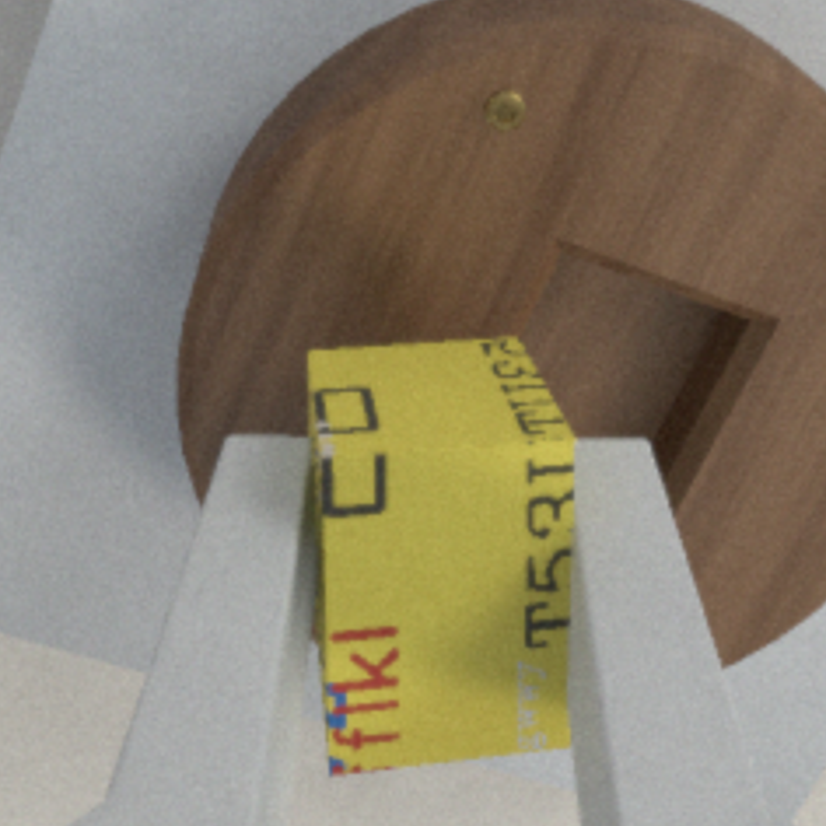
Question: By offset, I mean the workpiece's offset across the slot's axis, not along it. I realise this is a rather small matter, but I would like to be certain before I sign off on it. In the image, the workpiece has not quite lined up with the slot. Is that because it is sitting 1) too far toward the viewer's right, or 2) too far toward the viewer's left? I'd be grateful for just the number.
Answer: 2
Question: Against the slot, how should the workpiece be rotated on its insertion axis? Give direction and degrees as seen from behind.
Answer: Clockwise 22.2°
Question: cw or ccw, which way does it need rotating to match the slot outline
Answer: cw
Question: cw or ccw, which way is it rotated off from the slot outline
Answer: ccw
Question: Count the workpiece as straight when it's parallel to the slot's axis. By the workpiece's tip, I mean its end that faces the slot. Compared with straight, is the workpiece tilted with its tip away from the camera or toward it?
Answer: It's tilted with its tip away from the camera.
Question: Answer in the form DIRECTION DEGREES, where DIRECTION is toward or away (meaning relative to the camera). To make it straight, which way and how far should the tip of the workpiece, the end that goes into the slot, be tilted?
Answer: toward 5.9
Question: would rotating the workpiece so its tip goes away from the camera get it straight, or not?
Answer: no
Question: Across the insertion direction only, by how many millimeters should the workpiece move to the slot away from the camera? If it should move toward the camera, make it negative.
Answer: +4.5 mm
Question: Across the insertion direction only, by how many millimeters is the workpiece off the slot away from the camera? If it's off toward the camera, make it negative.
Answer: -4.5 mm
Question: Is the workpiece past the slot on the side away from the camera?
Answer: No
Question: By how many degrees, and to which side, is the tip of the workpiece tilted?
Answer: 6.5° to the left
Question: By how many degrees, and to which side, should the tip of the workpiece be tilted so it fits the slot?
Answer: 6.5° to the right
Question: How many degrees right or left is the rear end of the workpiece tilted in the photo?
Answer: 6.5° right.
